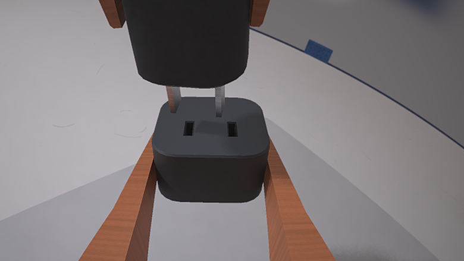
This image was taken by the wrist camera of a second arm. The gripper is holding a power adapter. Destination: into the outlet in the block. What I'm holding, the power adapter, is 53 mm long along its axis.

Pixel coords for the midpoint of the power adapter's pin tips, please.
(198, 108)

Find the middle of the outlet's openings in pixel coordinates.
(210, 128)

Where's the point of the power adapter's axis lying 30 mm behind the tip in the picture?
(188, 8)

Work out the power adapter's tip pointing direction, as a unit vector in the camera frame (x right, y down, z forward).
[0.04, 0.61, 0.79]

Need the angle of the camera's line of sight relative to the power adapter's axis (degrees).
48°

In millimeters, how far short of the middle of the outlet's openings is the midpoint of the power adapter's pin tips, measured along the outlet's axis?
6.9 mm

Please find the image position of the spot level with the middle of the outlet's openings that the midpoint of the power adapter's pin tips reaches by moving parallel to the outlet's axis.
(198, 128)

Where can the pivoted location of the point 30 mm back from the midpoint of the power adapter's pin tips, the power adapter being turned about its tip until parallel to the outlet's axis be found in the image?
(197, 1)

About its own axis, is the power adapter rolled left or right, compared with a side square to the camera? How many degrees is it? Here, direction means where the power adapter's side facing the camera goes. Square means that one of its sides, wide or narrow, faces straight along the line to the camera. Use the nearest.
left, 16°

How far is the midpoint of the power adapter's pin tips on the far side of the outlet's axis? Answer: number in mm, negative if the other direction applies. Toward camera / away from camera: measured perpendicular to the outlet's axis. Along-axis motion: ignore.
0.0

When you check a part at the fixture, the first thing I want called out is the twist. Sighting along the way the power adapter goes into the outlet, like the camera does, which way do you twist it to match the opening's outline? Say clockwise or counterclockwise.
counterclockwise

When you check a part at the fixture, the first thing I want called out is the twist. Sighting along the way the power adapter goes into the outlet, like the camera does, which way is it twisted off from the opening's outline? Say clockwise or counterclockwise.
clockwise

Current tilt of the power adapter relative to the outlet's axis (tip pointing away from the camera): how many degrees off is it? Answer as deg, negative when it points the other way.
+11

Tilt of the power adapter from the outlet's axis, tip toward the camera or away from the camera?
away

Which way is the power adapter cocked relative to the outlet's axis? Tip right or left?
right

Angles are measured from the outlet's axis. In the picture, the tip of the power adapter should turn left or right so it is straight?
left
